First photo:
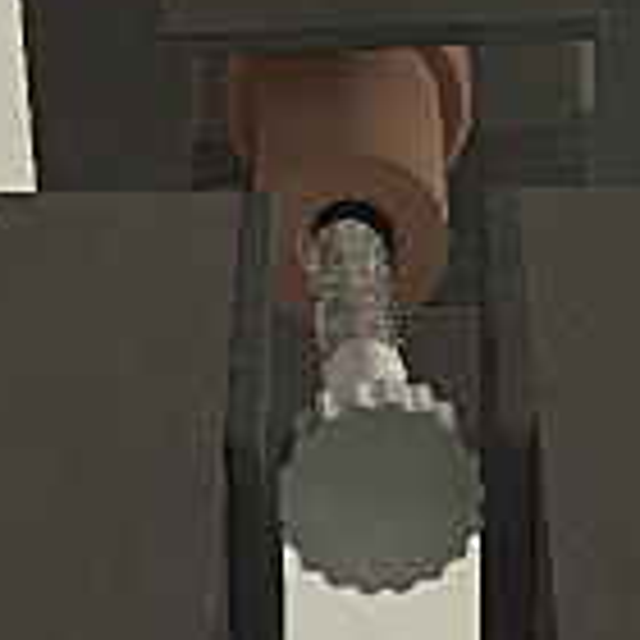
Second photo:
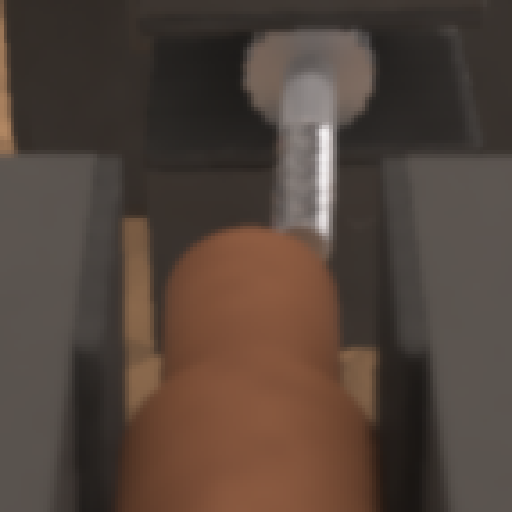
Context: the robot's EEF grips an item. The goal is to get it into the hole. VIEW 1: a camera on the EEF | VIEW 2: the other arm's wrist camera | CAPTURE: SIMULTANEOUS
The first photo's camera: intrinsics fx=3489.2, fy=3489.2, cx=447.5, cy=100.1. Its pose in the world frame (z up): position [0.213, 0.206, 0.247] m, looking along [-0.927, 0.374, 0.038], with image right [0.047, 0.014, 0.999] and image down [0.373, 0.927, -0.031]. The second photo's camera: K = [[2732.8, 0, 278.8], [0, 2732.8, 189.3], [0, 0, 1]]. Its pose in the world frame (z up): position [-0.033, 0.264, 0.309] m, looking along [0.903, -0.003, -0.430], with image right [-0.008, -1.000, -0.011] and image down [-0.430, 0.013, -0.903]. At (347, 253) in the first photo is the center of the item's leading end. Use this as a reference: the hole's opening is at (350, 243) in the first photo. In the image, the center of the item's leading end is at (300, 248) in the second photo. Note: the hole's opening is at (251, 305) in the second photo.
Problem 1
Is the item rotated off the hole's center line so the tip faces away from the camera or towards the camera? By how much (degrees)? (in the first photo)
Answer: Away, 2 degrees
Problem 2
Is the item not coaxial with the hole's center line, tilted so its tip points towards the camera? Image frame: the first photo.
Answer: No
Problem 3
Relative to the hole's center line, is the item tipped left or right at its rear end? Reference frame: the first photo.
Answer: Right
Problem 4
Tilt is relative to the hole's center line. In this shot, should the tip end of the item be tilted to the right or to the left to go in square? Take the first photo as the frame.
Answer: It should be tilted to the right.
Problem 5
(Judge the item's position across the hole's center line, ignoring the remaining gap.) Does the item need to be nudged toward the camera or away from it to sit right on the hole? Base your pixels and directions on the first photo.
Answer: Away from it
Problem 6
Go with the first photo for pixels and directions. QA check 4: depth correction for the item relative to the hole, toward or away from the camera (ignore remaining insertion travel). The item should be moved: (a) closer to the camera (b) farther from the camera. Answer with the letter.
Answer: b
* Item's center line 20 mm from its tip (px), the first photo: (377, 474)
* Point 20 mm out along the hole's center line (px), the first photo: (353, 472)
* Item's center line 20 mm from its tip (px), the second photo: (309, 77)
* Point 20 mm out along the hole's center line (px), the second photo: (251, 136)
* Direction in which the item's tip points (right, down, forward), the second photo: [-0.03, 0.46, -0.89]
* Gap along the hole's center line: 6 mm
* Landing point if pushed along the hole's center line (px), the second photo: (302, 306)
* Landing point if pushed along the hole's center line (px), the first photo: (346, 189)
